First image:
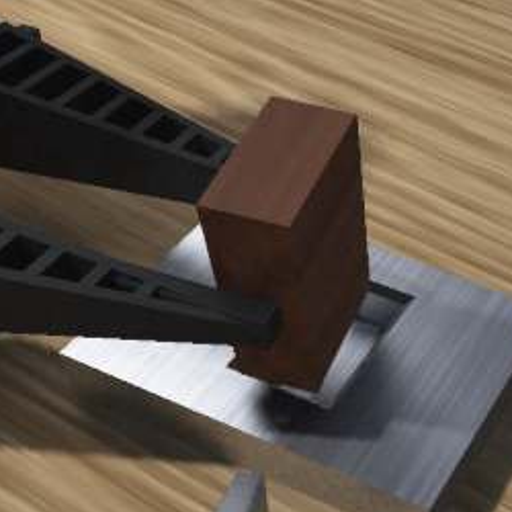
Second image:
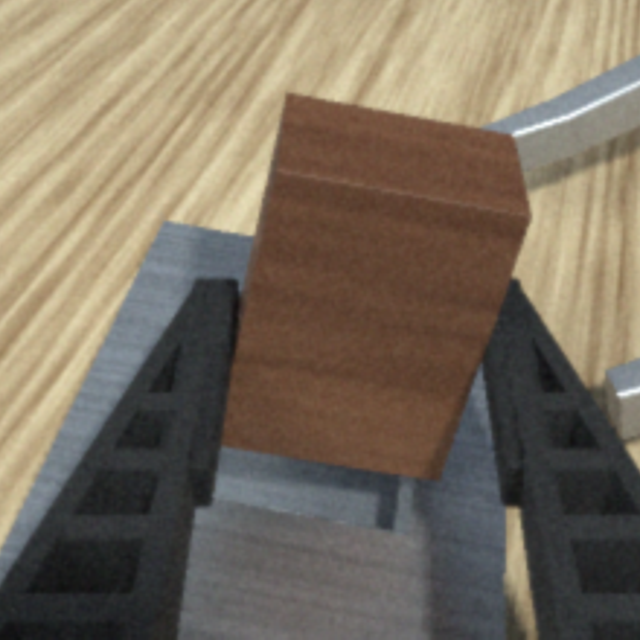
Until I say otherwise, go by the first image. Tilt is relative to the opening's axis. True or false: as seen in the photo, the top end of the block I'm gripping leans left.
True
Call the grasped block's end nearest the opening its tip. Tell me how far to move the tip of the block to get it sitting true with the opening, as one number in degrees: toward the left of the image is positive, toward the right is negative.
3.8°
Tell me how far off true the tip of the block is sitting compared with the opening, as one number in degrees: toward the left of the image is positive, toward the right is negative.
-3.8°
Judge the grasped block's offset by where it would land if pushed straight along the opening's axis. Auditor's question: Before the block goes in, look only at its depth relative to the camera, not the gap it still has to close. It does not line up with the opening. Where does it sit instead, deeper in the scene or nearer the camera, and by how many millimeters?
Nearer the camera, 5 mm
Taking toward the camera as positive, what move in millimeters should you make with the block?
-5 mm
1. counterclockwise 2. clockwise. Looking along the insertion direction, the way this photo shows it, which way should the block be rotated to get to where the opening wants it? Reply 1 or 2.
2
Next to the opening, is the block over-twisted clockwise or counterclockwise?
counterclockwise
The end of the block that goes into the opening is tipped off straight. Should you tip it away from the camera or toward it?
toward
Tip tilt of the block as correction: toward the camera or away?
As correction, the tip should be tilted 5.2° toward the camera.
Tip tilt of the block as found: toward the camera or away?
As found, the tip is tilted 5.2° away from the camera.
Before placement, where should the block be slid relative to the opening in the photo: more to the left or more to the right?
It should be slid more to the right.
